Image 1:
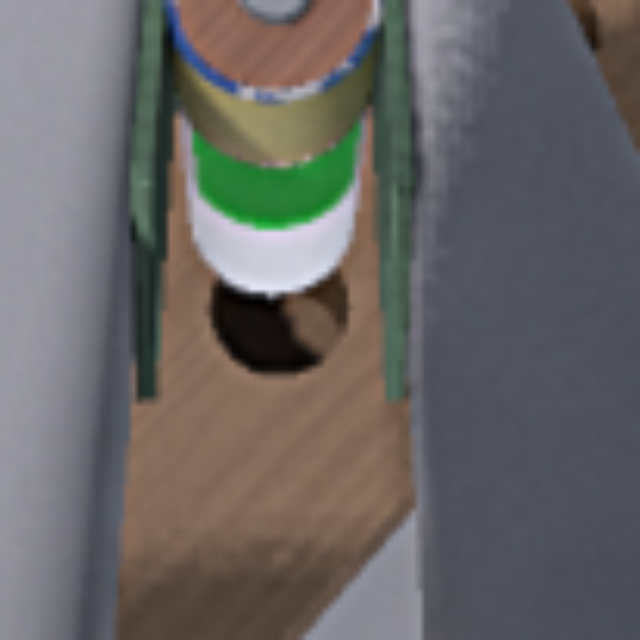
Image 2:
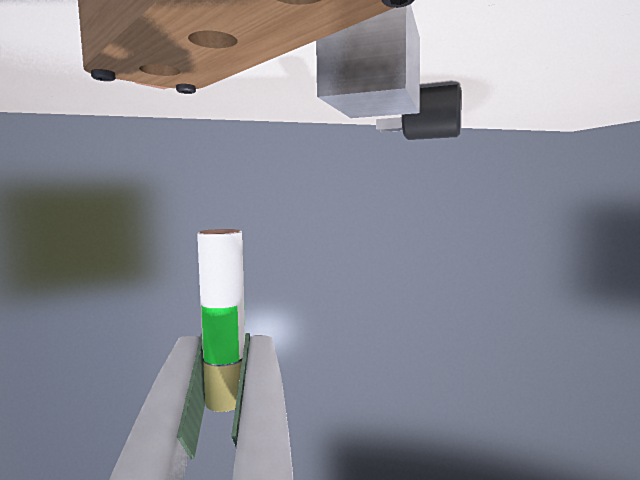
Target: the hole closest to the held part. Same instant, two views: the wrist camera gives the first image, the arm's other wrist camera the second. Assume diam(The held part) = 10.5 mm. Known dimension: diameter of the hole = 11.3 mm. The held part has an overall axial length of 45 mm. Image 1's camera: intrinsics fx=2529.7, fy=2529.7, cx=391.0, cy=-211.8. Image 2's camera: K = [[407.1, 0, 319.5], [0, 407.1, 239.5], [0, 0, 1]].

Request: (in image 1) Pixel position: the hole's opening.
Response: (279, 306)
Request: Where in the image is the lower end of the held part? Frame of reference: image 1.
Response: (272, 213)
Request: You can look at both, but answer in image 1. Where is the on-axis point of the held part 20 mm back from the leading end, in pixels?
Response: (273, 128)
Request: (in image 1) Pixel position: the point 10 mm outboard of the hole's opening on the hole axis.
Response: (278, 280)
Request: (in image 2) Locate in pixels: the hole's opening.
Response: (213, 39)
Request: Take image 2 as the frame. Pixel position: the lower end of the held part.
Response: (219, 230)
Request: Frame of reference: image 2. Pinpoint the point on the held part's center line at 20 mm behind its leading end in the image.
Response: (222, 311)
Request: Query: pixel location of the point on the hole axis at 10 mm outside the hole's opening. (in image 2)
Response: (215, 83)
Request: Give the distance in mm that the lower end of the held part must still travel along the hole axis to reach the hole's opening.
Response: 45.0 mm
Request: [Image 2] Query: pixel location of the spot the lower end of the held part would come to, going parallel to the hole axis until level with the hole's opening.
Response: (210, 35)
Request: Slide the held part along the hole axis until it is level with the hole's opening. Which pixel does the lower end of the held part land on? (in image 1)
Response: (277, 342)
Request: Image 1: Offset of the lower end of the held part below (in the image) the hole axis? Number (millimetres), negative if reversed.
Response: 2.9
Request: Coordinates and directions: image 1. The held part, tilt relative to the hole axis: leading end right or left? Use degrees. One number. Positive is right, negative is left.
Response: -0.6
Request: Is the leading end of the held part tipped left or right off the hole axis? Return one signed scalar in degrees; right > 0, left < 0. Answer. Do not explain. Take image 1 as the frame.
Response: -0.6
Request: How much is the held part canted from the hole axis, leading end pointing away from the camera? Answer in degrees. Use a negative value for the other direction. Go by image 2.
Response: -0.6
